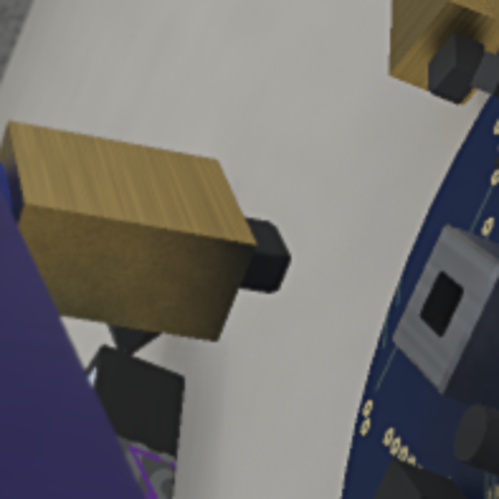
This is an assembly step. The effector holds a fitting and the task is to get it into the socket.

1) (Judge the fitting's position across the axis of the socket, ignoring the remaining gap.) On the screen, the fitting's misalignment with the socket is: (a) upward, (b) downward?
(b) downward
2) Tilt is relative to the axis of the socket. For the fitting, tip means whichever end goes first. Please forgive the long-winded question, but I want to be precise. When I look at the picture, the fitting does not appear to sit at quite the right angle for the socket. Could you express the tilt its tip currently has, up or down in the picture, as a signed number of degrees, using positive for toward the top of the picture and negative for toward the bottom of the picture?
+11°
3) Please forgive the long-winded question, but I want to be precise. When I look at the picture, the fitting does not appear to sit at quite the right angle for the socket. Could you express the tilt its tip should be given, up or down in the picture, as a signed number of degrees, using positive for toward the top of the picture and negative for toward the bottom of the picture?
-11°
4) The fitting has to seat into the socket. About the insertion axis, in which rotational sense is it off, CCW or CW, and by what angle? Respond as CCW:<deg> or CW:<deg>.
CW:17
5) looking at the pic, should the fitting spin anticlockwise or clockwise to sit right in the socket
anticlockwise
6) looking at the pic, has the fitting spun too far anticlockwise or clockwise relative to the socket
clockwise
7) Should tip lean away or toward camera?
toward
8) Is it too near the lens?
No
